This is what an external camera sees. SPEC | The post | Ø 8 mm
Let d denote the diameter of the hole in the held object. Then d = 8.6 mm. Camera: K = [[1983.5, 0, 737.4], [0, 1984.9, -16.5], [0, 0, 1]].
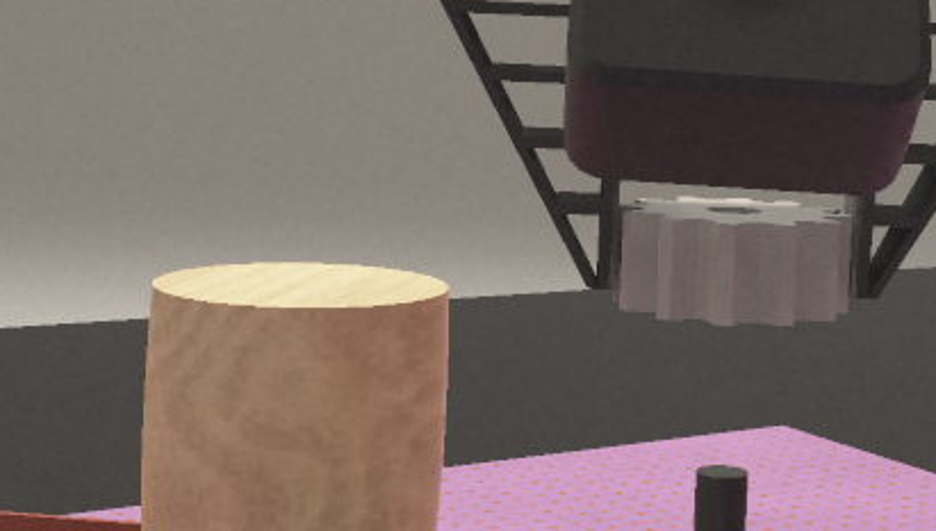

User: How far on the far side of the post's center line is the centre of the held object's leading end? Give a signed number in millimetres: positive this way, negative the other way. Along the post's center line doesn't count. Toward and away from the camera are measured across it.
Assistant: 0.1
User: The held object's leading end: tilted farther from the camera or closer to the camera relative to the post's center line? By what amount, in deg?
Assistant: 0°
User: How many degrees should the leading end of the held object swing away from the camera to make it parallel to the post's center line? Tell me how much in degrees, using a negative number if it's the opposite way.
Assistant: 0
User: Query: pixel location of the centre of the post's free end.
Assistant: (722, 471)
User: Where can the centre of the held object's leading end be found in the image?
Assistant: (730, 306)
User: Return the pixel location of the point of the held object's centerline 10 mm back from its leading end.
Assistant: (732, 240)
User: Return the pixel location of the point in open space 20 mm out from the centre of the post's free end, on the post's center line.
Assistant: (728, 340)
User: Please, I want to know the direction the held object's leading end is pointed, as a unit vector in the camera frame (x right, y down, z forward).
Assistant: [-0.04, 1.00, 0.00]
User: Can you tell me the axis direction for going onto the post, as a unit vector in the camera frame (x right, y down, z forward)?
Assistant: [-0.05, 1.00, 0.00]
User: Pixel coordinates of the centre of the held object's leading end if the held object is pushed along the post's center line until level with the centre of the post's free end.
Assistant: (722, 471)
